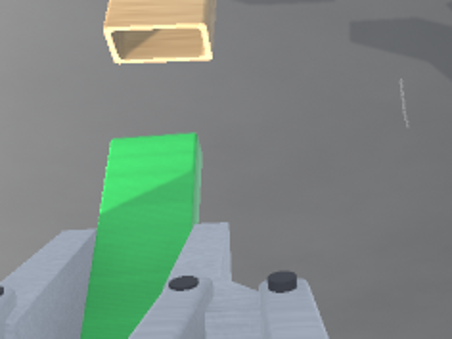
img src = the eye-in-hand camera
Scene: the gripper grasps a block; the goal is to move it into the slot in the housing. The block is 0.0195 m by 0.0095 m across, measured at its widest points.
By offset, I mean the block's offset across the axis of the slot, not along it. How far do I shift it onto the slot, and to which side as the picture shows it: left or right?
2.7 mm to the left

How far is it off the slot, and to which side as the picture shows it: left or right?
2.7 mm to the right

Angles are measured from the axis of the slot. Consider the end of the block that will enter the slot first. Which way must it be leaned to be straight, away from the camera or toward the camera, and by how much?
Toward the camera, 2°

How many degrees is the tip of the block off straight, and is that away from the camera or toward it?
2°, away from the camera

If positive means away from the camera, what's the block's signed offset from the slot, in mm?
+7.8 mm

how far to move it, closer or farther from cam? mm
closer, 7.8 mm

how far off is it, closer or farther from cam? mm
farther, 7.8 mm
